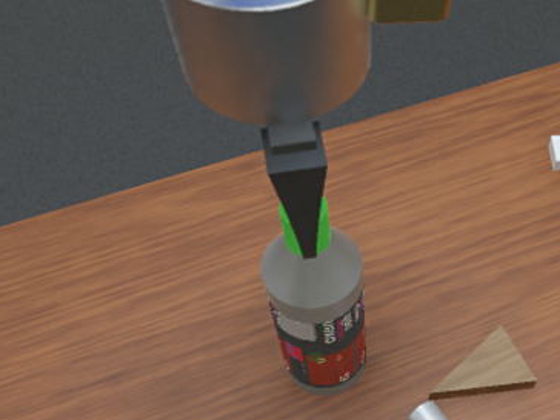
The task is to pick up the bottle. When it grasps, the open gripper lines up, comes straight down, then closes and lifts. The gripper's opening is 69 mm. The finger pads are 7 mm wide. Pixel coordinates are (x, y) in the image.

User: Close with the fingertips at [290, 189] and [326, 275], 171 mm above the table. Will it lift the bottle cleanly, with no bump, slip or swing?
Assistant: Yes
